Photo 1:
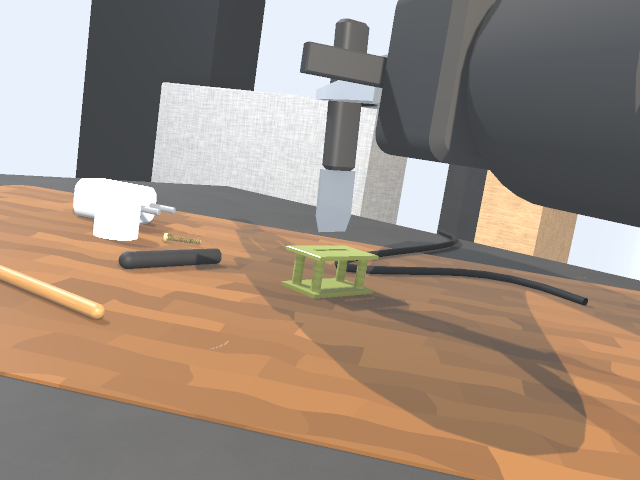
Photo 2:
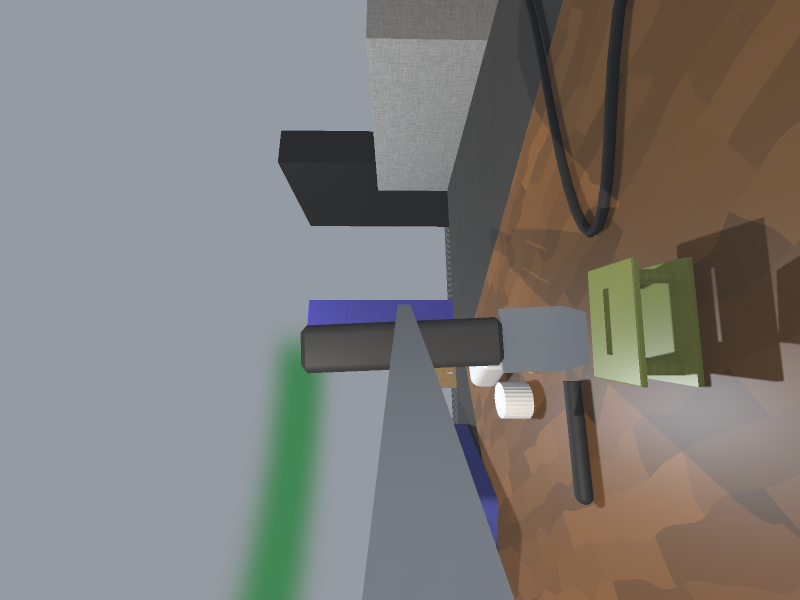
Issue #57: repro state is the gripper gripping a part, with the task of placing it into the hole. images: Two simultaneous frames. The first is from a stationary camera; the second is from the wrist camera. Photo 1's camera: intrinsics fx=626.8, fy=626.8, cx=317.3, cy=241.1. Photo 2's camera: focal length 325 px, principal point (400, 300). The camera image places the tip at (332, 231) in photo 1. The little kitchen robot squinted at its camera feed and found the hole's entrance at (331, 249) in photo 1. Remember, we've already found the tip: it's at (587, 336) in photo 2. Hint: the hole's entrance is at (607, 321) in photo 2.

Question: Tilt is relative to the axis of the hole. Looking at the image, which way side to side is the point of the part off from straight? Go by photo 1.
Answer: Right

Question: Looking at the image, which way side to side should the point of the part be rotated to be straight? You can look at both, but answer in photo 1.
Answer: Left

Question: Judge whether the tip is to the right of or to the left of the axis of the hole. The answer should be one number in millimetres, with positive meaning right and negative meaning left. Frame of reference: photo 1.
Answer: -1

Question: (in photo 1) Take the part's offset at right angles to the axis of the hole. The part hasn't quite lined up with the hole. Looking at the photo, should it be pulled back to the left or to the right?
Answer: It should be pulled back to the right.

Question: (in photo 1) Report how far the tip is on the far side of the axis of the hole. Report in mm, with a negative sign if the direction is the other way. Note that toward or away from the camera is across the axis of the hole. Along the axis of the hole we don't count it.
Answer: -7

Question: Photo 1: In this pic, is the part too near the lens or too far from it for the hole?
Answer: Too near

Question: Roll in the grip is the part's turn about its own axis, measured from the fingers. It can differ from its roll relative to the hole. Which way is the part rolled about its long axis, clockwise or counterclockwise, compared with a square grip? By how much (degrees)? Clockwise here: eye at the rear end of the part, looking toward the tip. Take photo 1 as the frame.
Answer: 23° counterclockwise
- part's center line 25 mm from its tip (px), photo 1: (337, 181)
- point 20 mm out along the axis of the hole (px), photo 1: (337, 211)
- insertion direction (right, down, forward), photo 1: [-0.15, 0.98, 0.15]
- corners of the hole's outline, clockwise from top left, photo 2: (602, 289), (608, 288), (612, 355), (607, 354)
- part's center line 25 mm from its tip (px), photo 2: (516, 339)
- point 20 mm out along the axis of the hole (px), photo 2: (554, 321)
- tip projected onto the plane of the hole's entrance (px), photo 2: (615, 336)
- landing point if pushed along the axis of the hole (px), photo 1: (328, 251)
